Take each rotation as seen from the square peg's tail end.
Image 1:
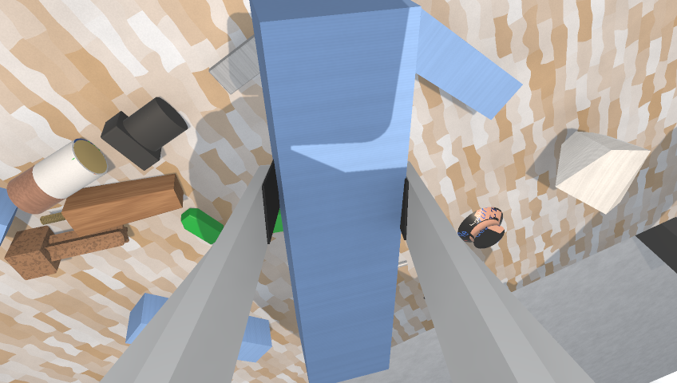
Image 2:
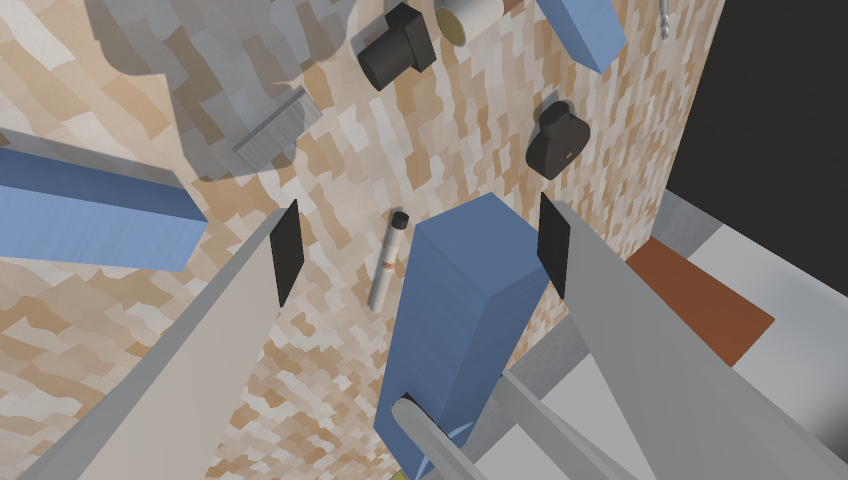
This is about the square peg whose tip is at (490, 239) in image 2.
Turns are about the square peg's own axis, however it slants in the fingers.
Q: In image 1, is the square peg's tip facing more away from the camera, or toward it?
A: away
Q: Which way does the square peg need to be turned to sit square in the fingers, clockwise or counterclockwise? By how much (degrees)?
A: clockwise, 13°
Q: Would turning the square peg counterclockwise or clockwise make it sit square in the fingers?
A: clockwise
